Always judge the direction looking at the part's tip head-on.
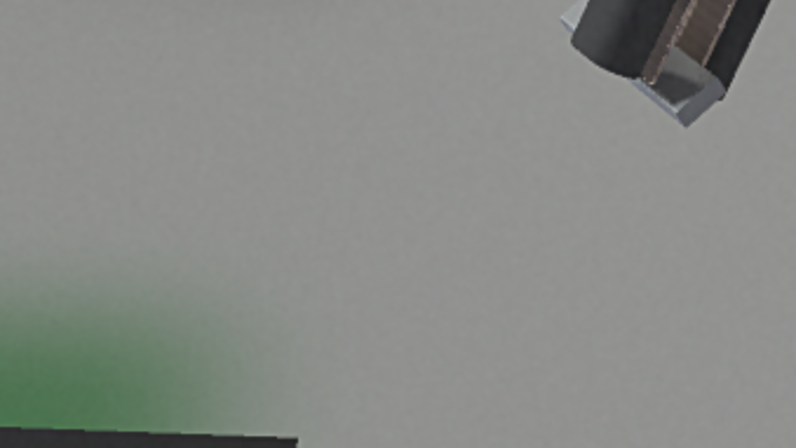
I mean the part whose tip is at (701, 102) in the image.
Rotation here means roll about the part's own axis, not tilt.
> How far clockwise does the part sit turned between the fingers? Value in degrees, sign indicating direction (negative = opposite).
31
